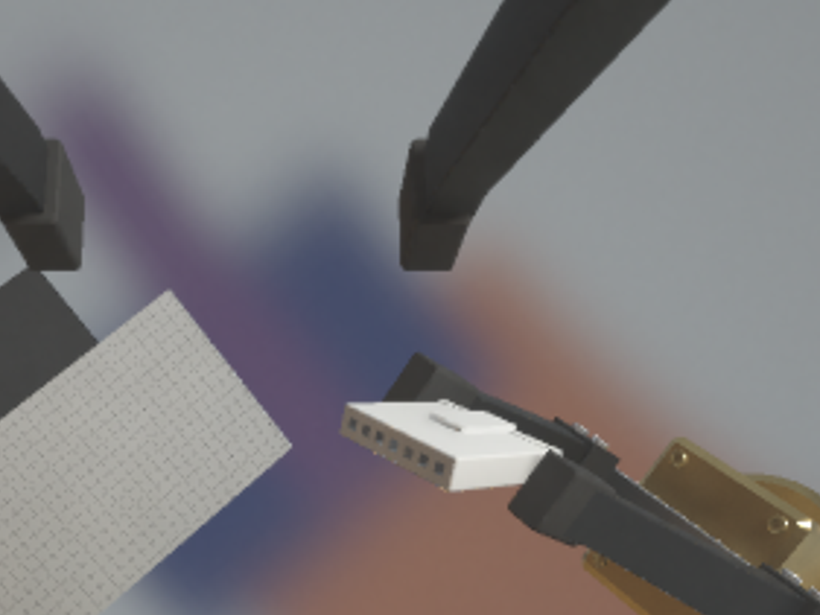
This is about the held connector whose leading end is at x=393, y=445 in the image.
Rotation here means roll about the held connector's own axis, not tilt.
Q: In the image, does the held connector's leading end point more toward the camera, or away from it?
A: toward
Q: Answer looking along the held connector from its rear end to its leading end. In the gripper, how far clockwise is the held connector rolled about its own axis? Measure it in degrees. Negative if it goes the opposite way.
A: 11
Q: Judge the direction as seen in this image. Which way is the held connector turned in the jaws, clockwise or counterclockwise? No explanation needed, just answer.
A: counterclockwise
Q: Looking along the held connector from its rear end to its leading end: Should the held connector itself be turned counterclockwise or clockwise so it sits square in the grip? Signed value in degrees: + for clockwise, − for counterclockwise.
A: -11
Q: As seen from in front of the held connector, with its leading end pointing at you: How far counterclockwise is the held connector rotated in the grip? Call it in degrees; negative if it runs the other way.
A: 11
